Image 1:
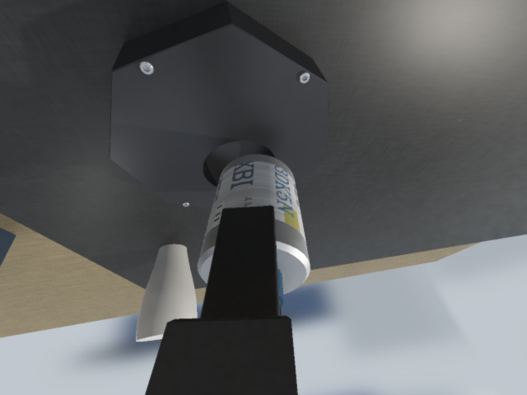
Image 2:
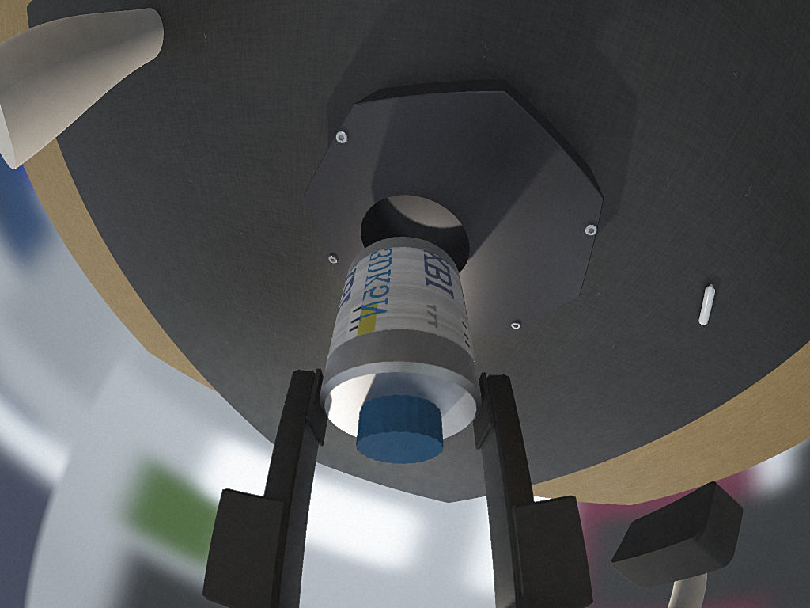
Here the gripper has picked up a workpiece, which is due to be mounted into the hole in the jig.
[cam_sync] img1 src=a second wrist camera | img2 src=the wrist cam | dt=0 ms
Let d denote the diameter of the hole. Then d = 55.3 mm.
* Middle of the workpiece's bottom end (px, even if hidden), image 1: [257, 185]
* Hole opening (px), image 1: [240, 169]
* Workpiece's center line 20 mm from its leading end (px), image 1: [256, 204]
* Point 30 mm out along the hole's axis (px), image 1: [245, 202]
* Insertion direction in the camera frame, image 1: [-0.17, -0.82, 0.55]
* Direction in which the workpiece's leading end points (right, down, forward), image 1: [0.00, -0.67, 0.75]
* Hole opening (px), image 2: [413, 244]
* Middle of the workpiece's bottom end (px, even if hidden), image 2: [403, 283]
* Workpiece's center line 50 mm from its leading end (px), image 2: [401, 370]
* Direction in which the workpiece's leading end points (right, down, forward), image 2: [0.00, -0.67, 0.75]
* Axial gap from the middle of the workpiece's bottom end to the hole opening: 18 mm
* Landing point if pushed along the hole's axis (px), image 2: [413, 259]
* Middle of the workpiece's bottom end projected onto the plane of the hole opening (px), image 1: [253, 167]
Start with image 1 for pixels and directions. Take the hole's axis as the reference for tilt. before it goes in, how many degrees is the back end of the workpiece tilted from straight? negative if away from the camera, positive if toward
+15°
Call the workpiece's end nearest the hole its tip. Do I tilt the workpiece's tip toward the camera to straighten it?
Yes.
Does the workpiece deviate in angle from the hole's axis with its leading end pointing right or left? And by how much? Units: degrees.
Right, 9 degrees
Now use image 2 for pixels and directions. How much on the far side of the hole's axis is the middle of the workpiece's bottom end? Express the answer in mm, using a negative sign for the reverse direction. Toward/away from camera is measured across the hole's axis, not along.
10
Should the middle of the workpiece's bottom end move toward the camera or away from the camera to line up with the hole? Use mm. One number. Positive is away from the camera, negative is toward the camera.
-10
